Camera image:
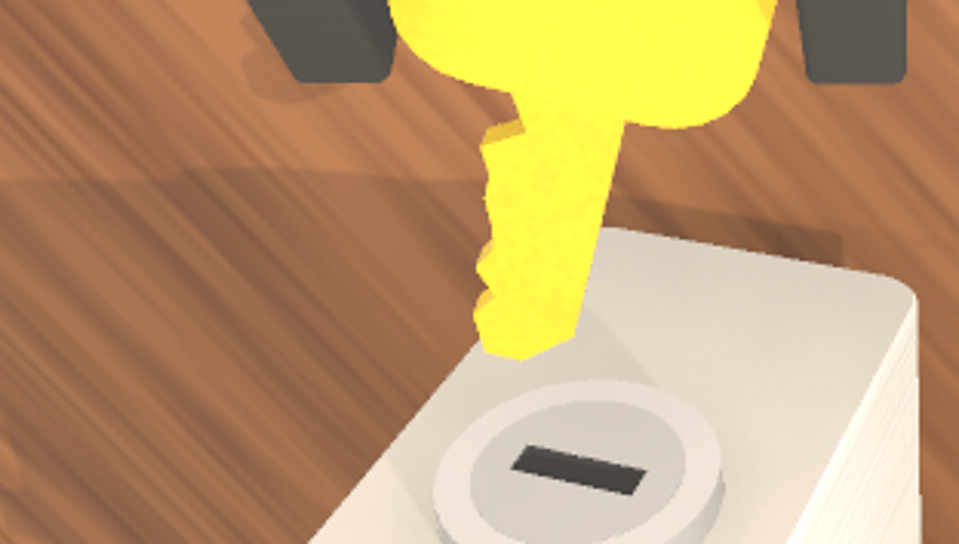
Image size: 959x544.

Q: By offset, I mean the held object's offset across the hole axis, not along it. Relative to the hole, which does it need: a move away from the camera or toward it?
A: toward
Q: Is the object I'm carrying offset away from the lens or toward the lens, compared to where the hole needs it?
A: It's offset away from the lens.
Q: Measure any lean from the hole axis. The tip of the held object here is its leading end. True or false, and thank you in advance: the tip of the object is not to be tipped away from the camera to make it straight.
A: True
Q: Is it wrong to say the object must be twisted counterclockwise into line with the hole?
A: Yes
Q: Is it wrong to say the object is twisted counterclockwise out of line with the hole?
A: No
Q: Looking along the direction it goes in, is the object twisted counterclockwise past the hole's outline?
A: Yes.
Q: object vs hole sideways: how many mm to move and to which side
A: 3.6 mm, right
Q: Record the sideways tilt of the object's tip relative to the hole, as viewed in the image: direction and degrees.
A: Left, 15°
